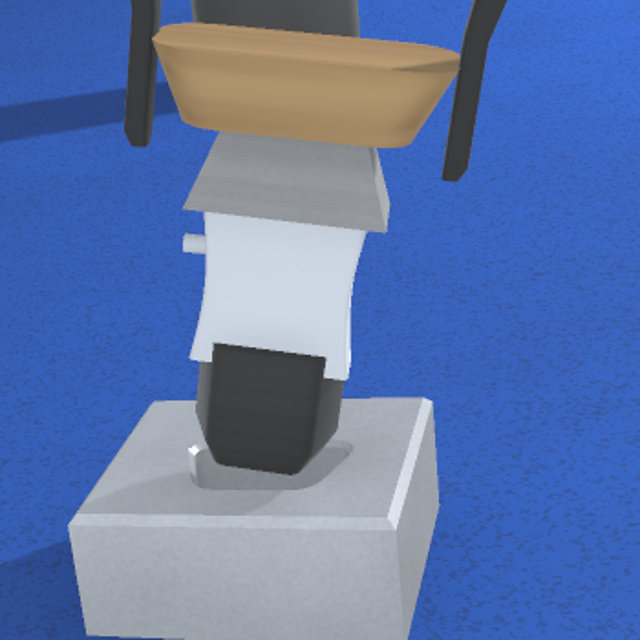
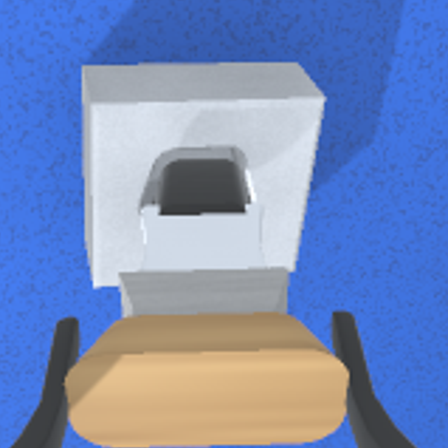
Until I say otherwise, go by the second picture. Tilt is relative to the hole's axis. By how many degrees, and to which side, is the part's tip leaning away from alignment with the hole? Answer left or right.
11 degrees, right
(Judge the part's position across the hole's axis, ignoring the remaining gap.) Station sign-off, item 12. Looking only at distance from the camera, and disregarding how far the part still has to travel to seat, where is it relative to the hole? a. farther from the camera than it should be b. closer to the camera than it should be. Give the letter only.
b
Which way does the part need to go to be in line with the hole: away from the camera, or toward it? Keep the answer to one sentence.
It needs to go away from the camera.
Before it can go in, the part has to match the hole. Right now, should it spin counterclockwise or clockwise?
clockwise
